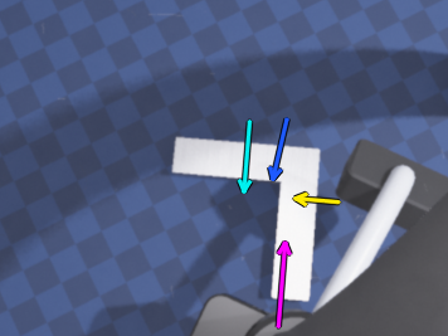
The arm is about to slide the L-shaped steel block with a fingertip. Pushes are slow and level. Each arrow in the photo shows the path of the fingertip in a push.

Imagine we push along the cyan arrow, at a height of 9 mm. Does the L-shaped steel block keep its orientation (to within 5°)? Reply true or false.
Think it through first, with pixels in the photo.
The push goes from [249, 121] to [244, 191].
In the photo, it goes mostly down.
The center of mass is at [267, 196].
The push's line passes left of the center of mass.
Pushing down, left of the center of mass, turns it counterclockwise.
Answer: false
